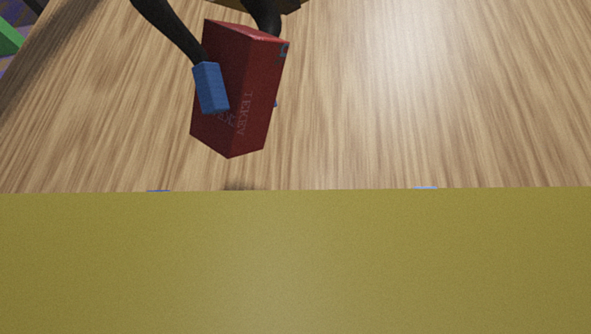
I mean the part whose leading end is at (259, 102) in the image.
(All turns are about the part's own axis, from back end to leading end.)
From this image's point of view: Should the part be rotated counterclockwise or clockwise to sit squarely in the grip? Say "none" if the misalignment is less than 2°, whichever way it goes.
Clockwise
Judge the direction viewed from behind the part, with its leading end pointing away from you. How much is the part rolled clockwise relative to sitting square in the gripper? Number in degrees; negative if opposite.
3
